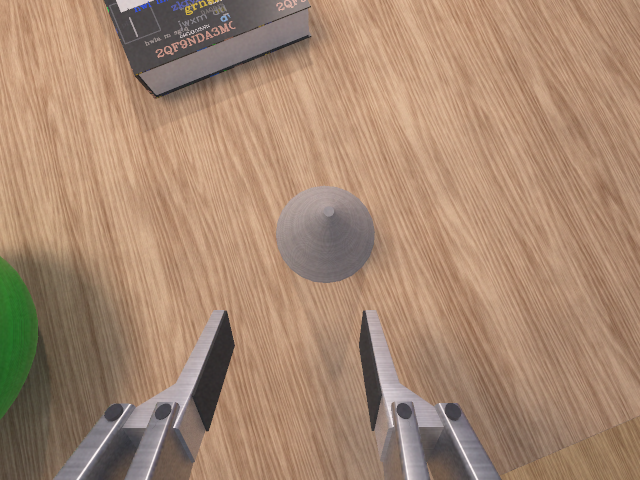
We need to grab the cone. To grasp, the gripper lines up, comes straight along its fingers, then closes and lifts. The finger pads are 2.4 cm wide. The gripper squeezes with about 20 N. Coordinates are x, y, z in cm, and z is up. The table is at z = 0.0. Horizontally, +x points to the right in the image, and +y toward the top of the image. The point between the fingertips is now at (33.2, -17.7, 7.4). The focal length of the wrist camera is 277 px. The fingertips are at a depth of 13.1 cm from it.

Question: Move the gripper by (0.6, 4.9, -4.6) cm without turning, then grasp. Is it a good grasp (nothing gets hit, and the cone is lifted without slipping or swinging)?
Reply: No

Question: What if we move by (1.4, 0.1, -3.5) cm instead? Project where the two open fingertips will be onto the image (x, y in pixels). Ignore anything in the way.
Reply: (272, 316) and (374, 316)

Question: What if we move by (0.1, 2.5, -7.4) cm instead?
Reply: (265, 278) and (346, 278)

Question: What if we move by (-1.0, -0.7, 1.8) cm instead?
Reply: (191, 353) and (342, 352)
